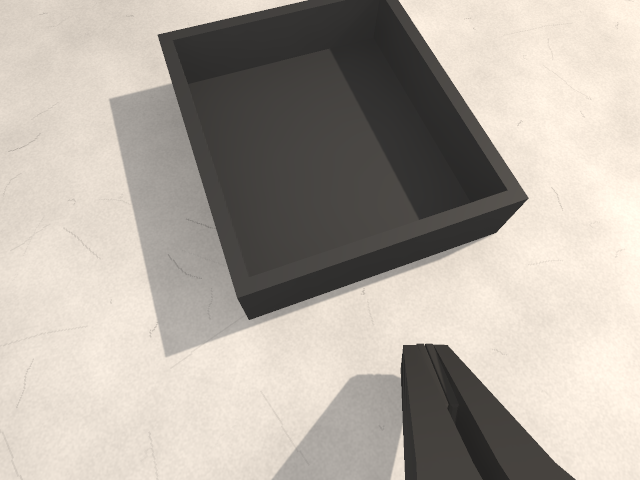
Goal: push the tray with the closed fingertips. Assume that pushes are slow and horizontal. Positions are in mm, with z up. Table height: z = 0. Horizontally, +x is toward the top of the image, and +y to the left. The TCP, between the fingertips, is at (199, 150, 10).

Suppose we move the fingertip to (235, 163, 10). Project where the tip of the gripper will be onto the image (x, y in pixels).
(364, 224)

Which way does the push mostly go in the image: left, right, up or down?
up

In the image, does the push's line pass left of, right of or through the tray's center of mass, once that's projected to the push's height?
Through it

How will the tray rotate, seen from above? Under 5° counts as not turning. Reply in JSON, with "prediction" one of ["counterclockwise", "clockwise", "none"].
{"prediction": "none"}

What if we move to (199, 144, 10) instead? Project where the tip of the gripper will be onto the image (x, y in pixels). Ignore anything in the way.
(444, 354)

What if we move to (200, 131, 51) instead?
(601, 307)

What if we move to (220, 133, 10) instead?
(478, 275)
